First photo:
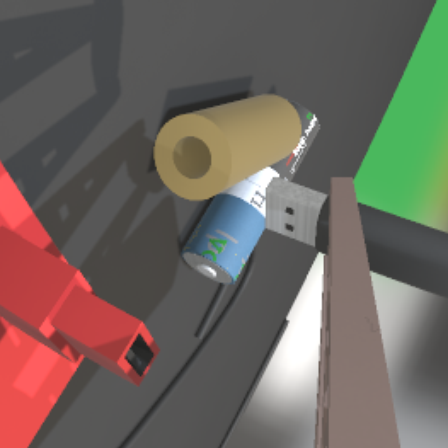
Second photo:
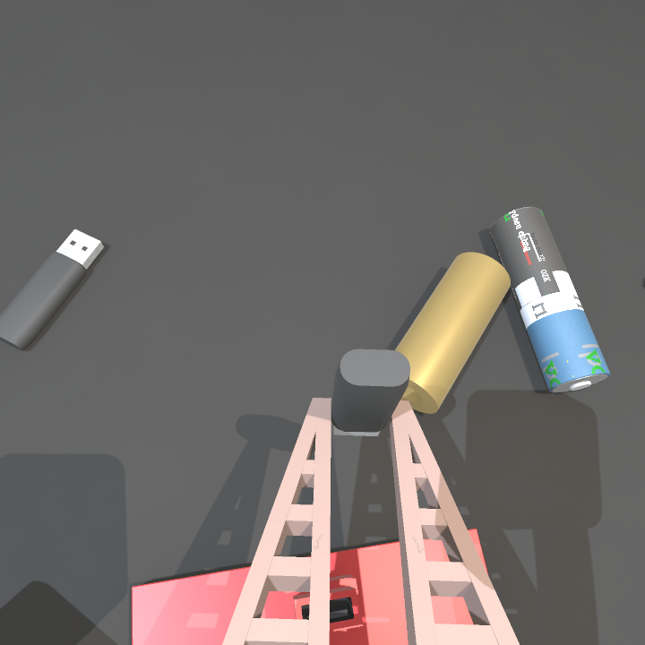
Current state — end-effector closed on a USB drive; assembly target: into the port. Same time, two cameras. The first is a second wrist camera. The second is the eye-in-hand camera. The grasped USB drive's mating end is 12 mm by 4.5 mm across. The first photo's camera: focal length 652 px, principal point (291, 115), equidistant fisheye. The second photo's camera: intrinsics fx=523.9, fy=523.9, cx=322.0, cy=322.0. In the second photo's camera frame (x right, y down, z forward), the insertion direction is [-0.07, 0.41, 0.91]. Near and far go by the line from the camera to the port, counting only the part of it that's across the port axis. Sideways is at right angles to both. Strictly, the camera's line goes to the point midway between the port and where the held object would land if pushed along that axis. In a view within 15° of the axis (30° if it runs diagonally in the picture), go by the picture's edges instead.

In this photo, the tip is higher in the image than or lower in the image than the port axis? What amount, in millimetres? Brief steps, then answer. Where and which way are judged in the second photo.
Tip at (355, 427), port at (327, 612)
Gap along the axis ≈ 1.7 mm
Pushed straight in, it lands at (355, 428)
Its miss has a component of 182.4 px toward the top of the picture
Scale that way ≈ 4.15 px/mm
Offset = 182.4 / 4.15 = 44.0 mm
Answer: 44.0 mm higher

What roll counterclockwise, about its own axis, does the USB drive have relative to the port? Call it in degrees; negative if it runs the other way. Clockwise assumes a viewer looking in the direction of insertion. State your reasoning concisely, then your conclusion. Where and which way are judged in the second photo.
Across its tip, its midline runs from (333, 426) to (377, 428)
Matched to the port, that would run from (333, 430) to (377, 424)
So it's rolled about 10° clockwise
Answer: -10

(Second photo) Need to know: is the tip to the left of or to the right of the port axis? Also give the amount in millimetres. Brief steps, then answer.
Tip at (355, 427), port at (327, 612)
Gap along the axis ≈ 1.7 mm
Pushed straight in, it lands at (355, 428)
Its miss has a component of 29.9 px right
Scale that way ≈ 3.88 px/mm
Offset = 29.9 / 3.88 = 7.7 mm
Answer: 7.7 mm right

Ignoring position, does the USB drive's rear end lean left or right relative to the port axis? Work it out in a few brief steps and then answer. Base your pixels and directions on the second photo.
Tip at (355, 427)
30 mm back along its center line: (365, 396)
If it were straight, that would be at (373, 396)
The difference has a component of 7.8 px left
At about 4.53 px/mm, that's 7.8 / 4.53 = 1.7 mm
Its rear end leans asin(1.7 / 30) = 3° that way, so its tip points right
Answer: left

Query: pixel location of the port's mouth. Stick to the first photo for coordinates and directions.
(140, 356)

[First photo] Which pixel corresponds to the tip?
(269, 202)

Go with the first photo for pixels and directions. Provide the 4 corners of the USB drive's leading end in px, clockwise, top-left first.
(273, 175), (273, 213), (264, 228), (263, 190)

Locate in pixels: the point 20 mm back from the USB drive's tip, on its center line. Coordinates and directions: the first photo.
(360, 235)

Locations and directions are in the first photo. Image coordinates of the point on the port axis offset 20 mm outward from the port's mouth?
(249, 412)

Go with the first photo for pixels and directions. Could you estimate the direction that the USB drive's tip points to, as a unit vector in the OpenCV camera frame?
[-0.91, -0.30, 0.30]

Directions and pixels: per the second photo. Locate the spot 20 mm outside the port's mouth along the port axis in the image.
(335, 621)

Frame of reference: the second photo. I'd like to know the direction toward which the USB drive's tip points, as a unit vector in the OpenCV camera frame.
[-0.02, 0.41, 0.91]

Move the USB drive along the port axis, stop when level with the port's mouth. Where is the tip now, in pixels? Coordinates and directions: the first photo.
(261, 199)

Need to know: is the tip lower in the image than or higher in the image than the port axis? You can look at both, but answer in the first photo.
higher

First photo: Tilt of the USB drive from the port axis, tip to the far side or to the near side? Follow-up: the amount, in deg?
3 deg to the far side
